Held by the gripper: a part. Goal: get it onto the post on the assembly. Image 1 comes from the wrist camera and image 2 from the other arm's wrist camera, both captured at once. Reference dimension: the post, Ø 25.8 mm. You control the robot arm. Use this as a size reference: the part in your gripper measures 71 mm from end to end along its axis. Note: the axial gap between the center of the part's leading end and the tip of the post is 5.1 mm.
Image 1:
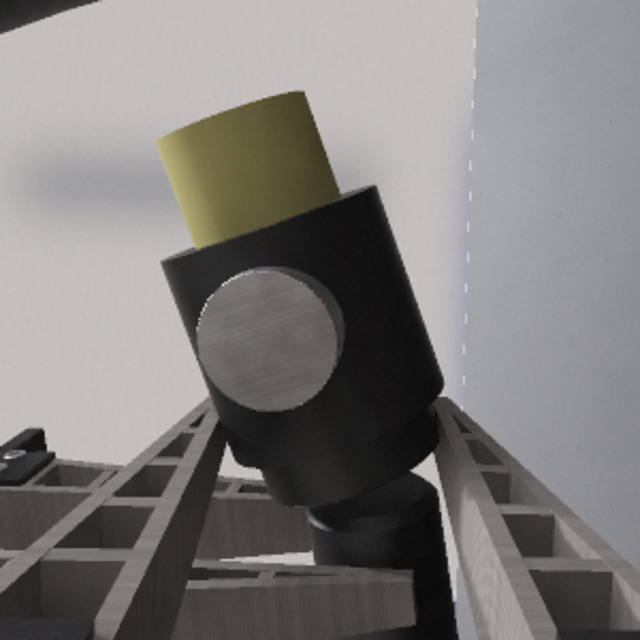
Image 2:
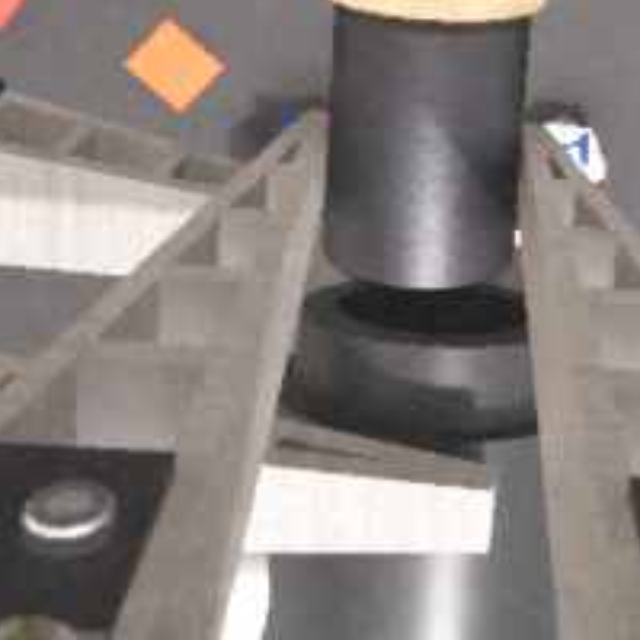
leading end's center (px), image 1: (355, 461)
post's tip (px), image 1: (370, 491)
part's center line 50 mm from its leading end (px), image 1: (268, 220)
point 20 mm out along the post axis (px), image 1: (355, 391)
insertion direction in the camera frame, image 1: [0.15, 0.98, 0.13]
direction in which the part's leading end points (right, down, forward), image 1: [0.33, 0.94, 0.09]
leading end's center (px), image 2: (435, 308)
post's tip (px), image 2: (417, 261)
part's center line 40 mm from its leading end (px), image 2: (415, 623)
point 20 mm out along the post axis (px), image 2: (408, 403)
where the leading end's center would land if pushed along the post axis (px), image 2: (437, 270)
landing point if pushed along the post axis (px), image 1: (359, 486)
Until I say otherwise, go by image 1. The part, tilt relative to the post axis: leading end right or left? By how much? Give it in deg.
right, 11 degrees
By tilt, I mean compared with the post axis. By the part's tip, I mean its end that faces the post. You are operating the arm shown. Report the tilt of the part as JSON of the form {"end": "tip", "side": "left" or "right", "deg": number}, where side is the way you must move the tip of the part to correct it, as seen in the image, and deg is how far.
{"end": "tip", "side": "left", "deg": 11}
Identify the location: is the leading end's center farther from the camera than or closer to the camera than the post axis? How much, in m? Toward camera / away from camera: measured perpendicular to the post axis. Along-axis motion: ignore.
farther, 0.003 m
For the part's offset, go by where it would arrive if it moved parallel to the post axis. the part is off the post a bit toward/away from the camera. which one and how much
away, 3 mm
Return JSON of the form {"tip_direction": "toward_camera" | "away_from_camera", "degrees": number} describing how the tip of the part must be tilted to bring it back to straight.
{"tip_direction": "away_from_camera", "degrees": 2}
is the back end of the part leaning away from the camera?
yes
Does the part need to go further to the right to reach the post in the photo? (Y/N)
Y
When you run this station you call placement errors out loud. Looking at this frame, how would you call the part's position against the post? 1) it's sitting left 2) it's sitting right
1
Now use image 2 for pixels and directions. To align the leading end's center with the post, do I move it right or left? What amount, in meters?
left, 0.003 m
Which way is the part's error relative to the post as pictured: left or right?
Right
